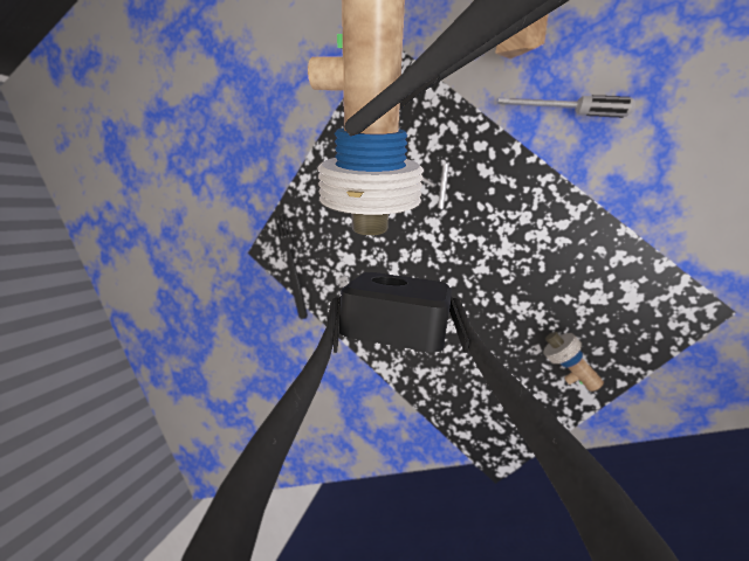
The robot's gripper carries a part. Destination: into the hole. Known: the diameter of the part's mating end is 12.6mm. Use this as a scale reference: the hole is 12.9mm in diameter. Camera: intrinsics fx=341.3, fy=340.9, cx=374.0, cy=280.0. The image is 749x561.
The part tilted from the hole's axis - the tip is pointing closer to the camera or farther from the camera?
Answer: farther
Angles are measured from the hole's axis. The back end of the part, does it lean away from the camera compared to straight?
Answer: No
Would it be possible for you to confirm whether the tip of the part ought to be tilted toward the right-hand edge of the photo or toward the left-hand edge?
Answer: It ought to be tilted toward the left-hand edge.
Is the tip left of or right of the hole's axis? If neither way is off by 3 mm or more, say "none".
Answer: left
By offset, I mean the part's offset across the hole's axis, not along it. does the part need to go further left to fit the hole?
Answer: no
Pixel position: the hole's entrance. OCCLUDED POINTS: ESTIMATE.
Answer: (389, 280)
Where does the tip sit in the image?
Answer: (369, 228)
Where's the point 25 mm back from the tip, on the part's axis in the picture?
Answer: (370, 153)
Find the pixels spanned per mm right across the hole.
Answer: 2.8
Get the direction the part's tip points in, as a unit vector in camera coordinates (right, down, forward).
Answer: [-0.02, 0.87, 0.50]
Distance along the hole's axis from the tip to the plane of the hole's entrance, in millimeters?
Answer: 17.5 mm
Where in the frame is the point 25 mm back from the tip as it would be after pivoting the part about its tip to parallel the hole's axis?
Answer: (376, 153)
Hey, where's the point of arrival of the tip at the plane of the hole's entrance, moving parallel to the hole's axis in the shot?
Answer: (365, 277)
